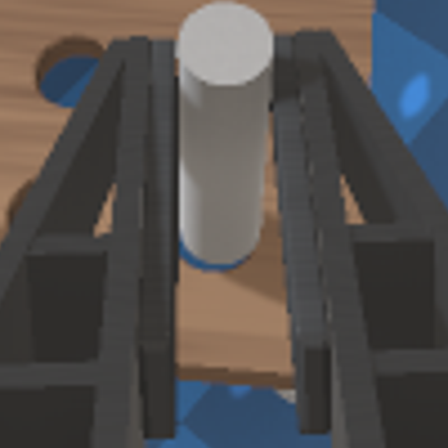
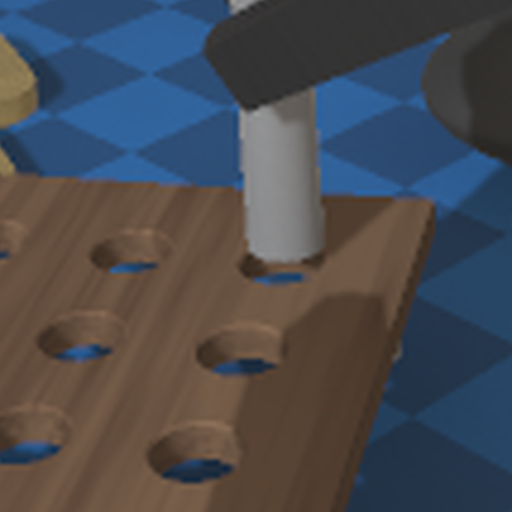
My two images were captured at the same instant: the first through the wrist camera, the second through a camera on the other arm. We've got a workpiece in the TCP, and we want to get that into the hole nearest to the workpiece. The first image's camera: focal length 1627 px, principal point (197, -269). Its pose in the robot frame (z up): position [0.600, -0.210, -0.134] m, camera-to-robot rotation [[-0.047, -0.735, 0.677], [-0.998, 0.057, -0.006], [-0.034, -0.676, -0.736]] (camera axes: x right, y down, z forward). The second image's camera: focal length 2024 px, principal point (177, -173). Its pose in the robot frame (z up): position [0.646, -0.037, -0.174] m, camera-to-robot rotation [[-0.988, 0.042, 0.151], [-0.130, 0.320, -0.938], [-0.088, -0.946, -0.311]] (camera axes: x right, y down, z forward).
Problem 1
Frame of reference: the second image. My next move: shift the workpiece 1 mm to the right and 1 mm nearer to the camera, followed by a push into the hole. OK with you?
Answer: No. That move goes the wrong way. Move the workpiece 1 mm to the left and 1 mm nearer to the camera. Then push it straight in.
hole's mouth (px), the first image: (214, 229)
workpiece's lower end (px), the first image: (220, 226)
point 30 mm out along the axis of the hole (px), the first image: (204, 56)
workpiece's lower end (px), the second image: (285, 243)
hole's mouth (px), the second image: (281, 261)
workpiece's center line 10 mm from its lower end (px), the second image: (279, 149)
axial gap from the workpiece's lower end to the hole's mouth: 2 mm
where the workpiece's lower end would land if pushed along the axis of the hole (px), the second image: (287, 258)
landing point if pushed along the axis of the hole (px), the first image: (220, 233)
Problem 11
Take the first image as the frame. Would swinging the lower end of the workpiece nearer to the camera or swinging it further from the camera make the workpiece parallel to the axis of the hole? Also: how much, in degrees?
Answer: 0°
